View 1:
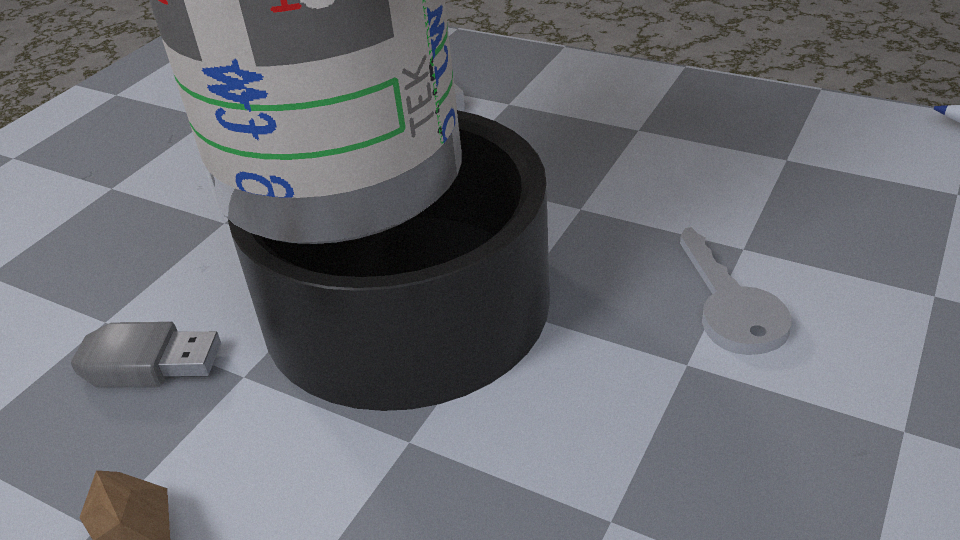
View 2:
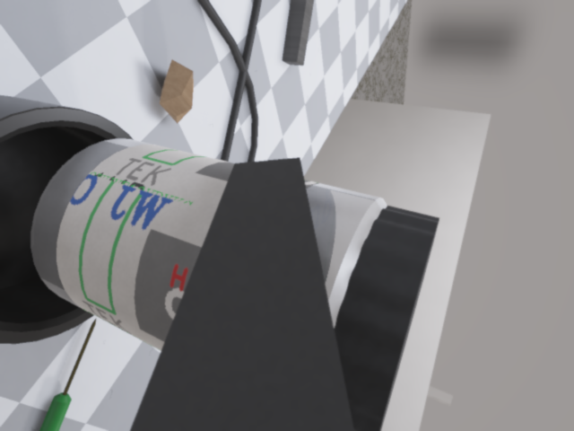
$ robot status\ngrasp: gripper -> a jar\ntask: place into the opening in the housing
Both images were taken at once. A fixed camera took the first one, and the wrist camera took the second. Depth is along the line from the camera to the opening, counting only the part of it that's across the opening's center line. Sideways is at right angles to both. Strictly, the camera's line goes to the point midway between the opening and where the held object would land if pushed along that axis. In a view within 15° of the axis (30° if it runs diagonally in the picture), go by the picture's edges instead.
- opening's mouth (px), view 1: (387, 185)
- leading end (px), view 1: (340, 173)
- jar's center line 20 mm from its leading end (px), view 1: (323, 97)
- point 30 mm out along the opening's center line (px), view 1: (369, 73)
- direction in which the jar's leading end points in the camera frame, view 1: [0.08, 0.77, 0.63]
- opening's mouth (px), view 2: (68, 227)
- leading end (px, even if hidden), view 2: (114, 220)
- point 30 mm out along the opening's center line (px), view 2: (133, 253)
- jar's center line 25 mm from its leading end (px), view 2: (169, 240)
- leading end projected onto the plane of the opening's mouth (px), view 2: (99, 215)
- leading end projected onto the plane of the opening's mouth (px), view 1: (346, 202)

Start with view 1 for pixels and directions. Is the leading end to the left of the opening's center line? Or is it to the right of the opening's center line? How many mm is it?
11 mm left

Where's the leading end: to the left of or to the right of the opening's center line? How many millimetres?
11 mm left

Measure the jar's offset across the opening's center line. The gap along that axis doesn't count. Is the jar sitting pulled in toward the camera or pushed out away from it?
Pulled in toward the camera, 4 mm.

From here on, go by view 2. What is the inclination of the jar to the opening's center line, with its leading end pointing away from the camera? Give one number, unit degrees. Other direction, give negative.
-1

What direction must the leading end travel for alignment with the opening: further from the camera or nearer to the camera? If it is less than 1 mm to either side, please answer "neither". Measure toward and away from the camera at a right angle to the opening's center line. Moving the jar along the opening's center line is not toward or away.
nearer
